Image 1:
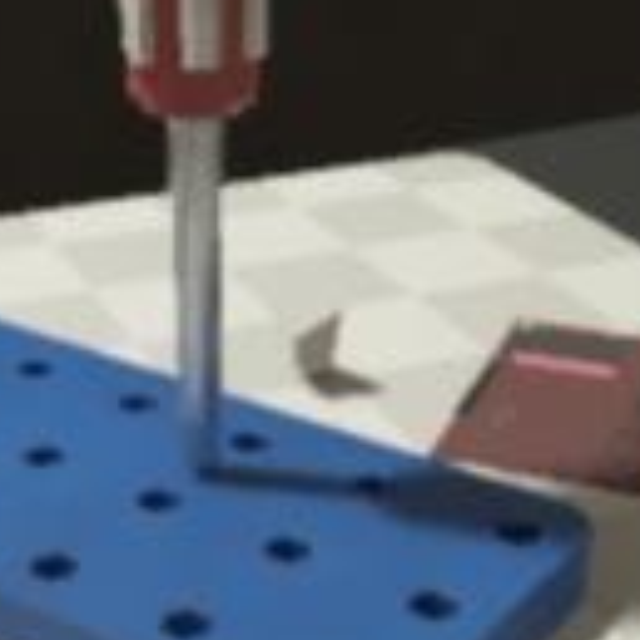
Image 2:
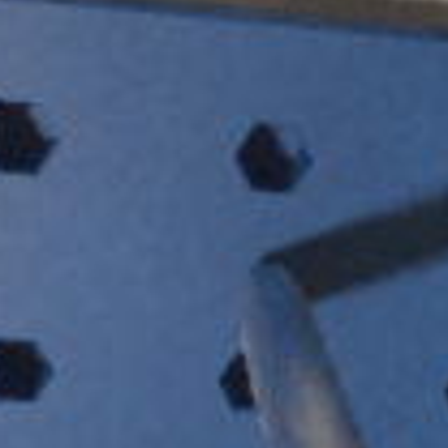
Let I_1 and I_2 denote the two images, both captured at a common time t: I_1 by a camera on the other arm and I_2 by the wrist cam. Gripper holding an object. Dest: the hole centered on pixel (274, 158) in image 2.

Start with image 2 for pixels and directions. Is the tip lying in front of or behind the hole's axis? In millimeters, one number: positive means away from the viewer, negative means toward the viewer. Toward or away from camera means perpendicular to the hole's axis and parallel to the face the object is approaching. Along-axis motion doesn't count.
15.8
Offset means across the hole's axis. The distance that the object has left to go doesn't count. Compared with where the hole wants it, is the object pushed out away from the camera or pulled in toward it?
Pushed out
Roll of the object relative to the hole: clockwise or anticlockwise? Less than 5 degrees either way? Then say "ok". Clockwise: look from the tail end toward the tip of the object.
anticlockwise
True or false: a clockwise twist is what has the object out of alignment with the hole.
False
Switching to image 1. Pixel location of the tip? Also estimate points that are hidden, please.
(202, 458)
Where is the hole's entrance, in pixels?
(250, 441)
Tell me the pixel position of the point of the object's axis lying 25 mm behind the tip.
(199, 349)
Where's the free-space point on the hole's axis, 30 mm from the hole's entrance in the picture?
(250, 313)
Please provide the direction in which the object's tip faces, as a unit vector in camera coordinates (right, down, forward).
[0.02, 0.85, 0.53]
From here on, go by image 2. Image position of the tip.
(267, 294)
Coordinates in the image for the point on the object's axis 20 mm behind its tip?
(284, 346)
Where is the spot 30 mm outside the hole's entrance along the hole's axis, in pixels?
(302, 216)
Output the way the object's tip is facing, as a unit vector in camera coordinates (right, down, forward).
[-0.16, -0.40, 0.90]
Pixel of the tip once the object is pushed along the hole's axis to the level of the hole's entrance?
(265, 286)
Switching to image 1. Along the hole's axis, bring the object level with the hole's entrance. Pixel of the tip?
(202, 472)
